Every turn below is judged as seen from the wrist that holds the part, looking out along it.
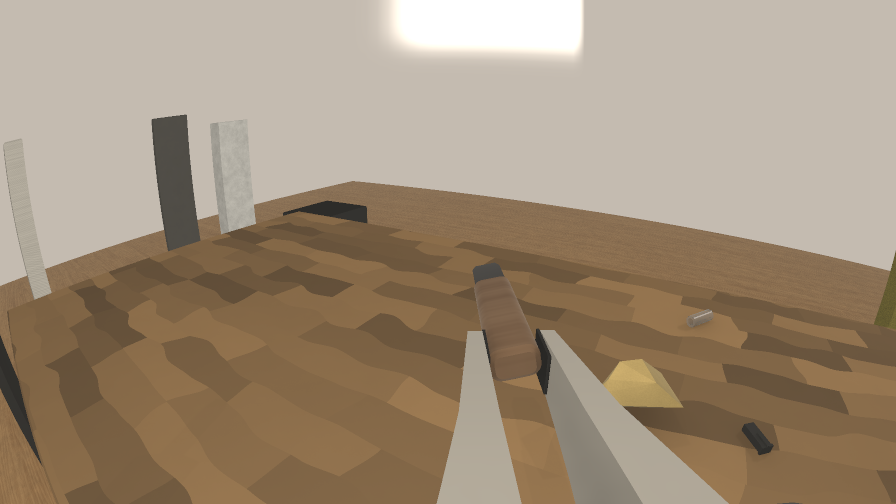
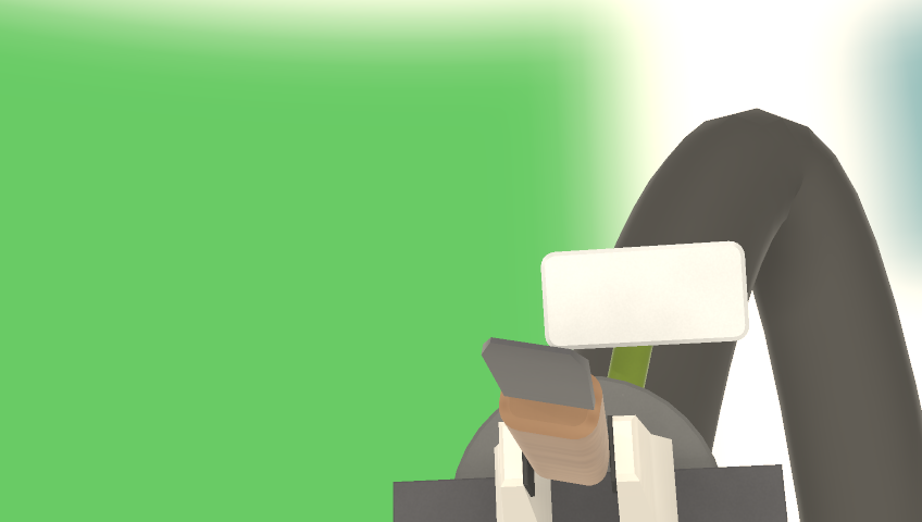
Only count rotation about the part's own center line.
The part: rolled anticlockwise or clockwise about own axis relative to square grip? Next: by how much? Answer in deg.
anticlockwise, 12°

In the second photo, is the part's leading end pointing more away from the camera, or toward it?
toward

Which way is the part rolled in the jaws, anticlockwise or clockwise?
anticlockwise
